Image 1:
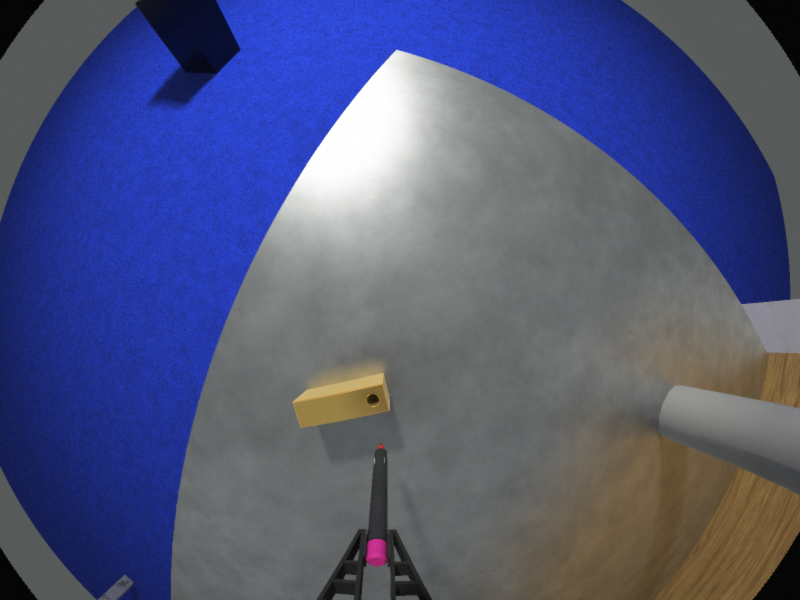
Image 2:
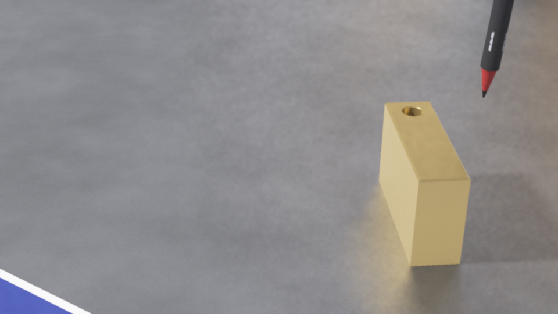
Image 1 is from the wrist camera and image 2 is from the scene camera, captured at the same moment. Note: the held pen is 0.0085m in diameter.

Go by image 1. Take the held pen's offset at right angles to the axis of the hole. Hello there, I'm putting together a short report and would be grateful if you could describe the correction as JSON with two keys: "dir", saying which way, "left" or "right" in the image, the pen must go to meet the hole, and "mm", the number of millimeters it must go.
{"dir": "left", "mm": 8.9}
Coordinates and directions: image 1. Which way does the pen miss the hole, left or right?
right
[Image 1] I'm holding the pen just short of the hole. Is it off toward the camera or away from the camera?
It's off away from the camera.
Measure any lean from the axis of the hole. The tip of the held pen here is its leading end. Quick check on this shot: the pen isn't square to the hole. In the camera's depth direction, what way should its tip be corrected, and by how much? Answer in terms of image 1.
Away from the camera, 4°
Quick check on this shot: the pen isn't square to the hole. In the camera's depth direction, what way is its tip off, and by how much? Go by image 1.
Toward the camera, 4°
